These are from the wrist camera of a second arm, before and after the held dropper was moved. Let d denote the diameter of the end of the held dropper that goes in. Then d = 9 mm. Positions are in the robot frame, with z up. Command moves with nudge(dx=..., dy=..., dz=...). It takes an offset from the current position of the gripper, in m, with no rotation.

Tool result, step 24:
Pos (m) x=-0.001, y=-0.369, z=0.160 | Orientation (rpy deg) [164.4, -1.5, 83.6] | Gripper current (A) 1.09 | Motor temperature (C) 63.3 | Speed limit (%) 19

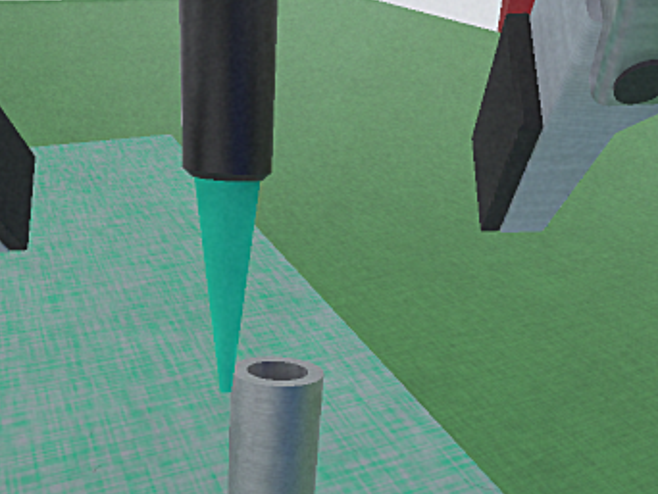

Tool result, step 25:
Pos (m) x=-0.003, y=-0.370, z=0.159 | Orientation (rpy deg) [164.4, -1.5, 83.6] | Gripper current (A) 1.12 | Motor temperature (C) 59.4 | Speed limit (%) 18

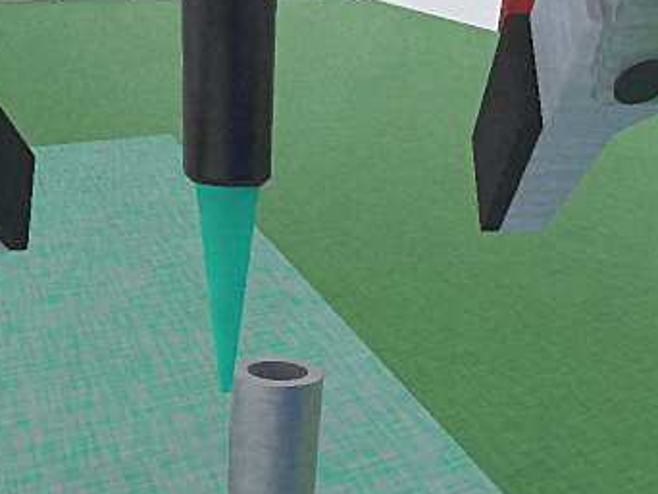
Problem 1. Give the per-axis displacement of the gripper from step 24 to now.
x=-0.002, y=-0.001, z=-0.001
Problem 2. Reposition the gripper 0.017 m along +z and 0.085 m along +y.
nudge(dx=0.000, dy=0.085, dz=0.017)
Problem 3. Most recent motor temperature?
59.4 C
